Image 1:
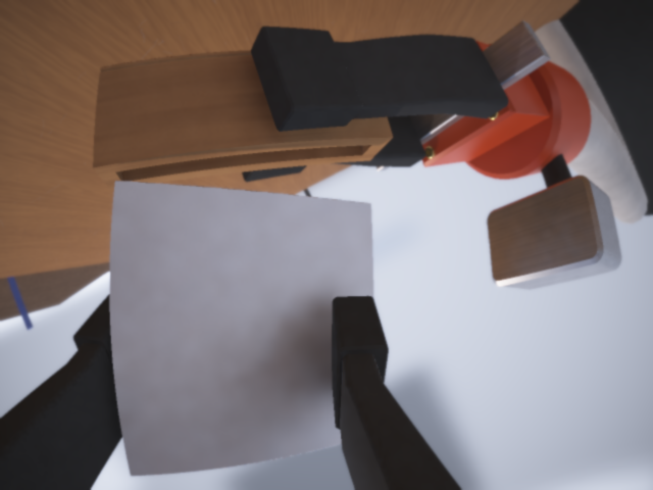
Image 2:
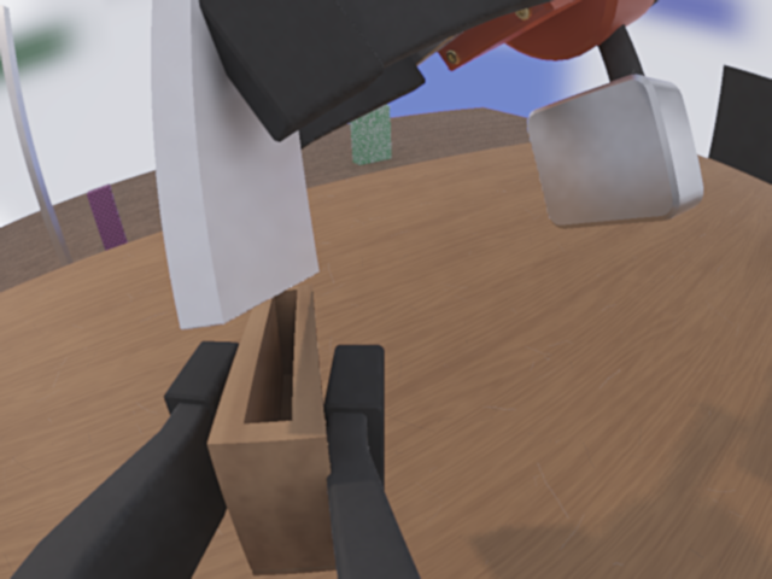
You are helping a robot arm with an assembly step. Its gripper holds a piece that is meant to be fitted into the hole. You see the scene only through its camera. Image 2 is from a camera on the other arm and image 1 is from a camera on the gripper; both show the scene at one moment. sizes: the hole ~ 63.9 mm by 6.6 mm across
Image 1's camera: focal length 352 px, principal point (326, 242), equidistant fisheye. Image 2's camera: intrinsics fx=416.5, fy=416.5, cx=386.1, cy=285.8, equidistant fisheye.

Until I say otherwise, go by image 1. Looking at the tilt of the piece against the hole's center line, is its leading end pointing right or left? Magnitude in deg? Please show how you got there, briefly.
Leading end at (252, 193)
50 mm back along its center line: (256, 405)
If it were straight, that would be at (294, 405)
The difference has a component of 38.2 px left
At about 4.28 px/mm, that's 38.2 / 4.28 = 8.9 mm
Its rear end leans asin(8.9 / 50) = 10° that way, so its leading end points right
Answer: 10° right
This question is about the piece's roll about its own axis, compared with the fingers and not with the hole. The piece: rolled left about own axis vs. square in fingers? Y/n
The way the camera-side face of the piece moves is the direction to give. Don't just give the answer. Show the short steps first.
Across its leading end, its midline runs from (116, 184) to (364, 205)
Square in the fingers, that would run from (133, 199) to (387, 192)
So it's rolled about 27° right
Answer: No
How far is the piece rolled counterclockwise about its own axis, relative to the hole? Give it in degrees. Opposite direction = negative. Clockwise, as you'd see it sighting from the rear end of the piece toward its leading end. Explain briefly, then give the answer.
Across its leading end, its midline runs from (116, 184) to (364, 205)
Matched to the hole, that would run from (121, 191) to (376, 200)
So it's rolled about 11° clockwise
Answer: -11
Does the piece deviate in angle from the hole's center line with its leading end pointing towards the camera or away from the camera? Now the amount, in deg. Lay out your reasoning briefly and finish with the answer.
If it were straight, the piece would be seen about 72° from end-on
It's seen about 76° from end-on
Its rear end leans 76 - 72 = 4° away from the camera, so its leading end points towards the camera
Answer: 4° towards
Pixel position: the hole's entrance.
(248, 159)
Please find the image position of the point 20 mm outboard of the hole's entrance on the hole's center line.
(261, 239)
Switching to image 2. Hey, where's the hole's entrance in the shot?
(279, 333)
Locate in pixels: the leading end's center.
(274, 290)
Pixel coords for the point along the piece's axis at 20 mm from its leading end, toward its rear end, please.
(258, 189)
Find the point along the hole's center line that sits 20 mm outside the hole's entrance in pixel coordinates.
(269, 234)
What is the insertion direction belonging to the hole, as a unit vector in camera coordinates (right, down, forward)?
[0.03, 0.96, 0.27]
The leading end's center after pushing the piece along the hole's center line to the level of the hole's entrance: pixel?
(278, 333)
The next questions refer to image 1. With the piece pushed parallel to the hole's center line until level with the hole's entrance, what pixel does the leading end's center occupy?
(247, 159)
